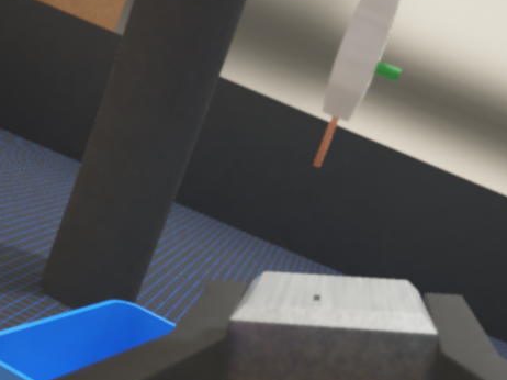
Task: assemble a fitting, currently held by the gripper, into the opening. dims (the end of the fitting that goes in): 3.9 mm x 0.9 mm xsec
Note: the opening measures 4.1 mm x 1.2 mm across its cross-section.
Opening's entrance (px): (316, 297)
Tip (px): (316, 165)
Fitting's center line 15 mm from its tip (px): (352, 74)
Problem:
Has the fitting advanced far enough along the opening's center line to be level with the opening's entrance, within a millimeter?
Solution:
No
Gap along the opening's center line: 22 mm
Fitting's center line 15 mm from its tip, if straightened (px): (321, 68)
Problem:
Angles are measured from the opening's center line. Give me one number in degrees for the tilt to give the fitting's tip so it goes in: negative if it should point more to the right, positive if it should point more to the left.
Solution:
-19°
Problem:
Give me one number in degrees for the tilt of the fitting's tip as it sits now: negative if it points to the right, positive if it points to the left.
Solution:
+19°
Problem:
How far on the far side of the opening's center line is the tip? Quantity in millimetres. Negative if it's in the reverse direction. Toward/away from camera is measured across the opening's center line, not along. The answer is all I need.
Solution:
-4
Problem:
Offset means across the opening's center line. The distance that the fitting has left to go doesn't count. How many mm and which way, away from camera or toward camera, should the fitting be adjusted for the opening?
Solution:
4 mm away from the camera.
